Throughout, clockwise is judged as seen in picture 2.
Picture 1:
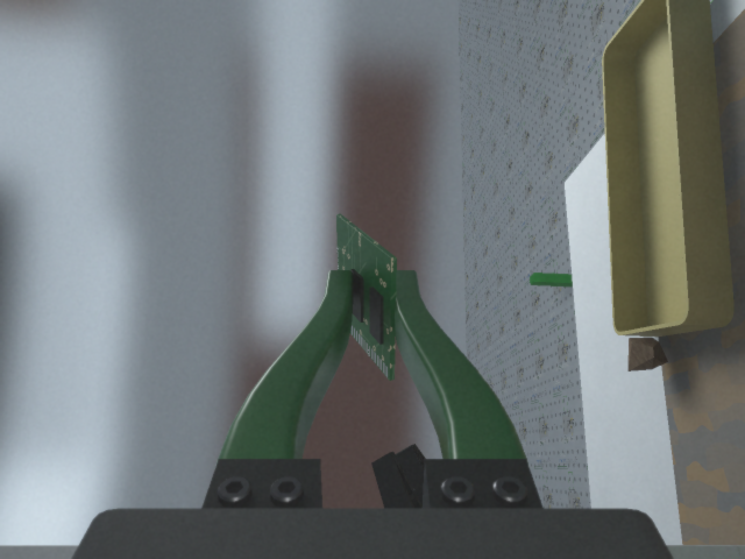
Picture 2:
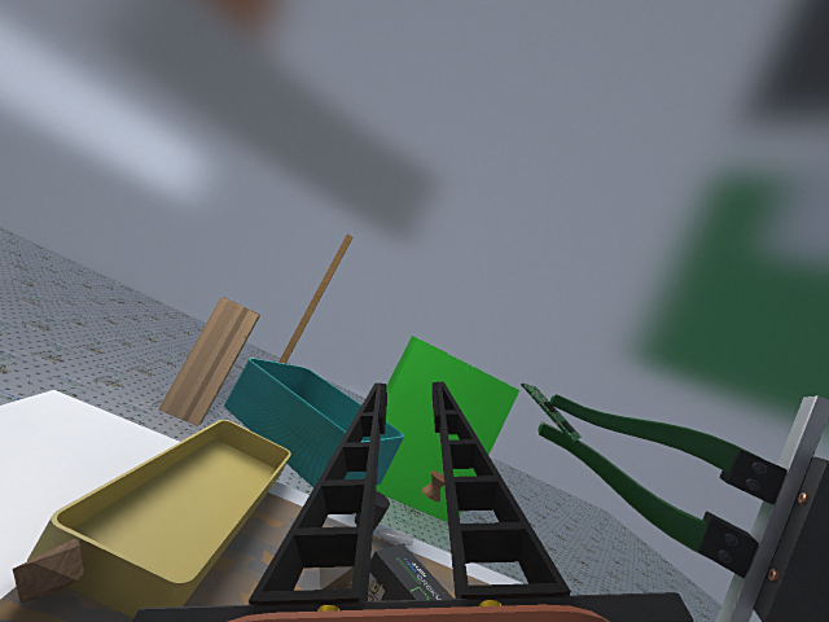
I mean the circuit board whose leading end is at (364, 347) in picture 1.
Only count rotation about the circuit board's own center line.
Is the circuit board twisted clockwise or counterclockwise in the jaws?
Clockwise
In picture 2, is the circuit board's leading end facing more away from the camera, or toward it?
Toward
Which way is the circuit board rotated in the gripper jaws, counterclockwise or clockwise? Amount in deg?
24° clockwise
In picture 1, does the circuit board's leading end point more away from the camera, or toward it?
Away
